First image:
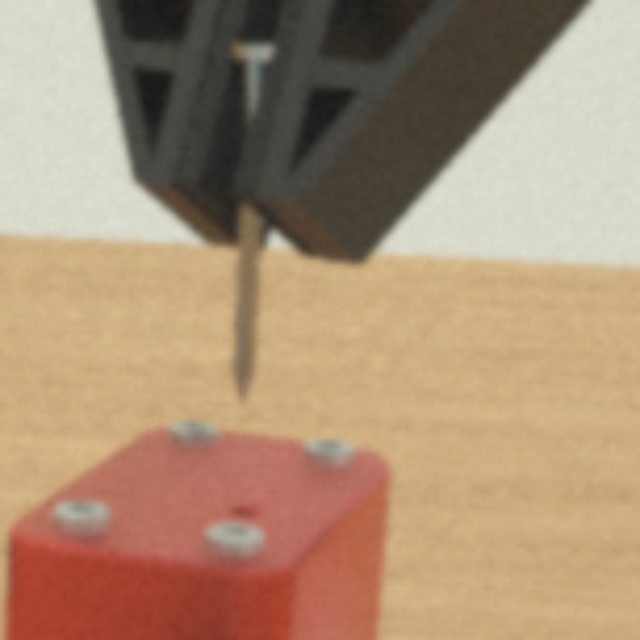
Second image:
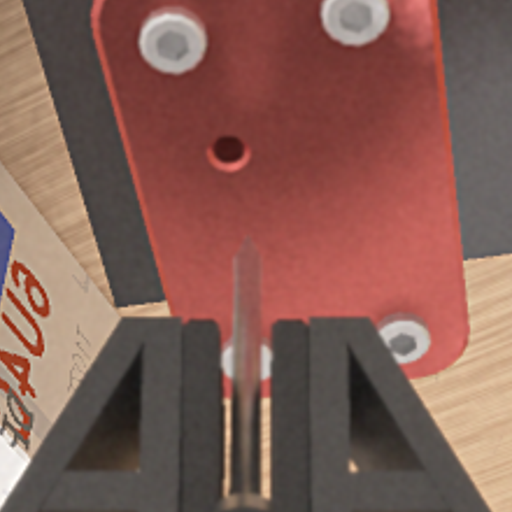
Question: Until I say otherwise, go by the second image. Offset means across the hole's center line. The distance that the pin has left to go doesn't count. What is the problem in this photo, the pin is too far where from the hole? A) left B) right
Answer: B
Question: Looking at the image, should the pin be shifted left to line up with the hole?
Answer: Yes
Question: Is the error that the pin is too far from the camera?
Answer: Yes
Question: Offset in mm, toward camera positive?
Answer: -1.3 mm
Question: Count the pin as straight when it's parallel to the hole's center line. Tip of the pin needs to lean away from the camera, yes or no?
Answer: No
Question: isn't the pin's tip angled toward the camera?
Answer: no
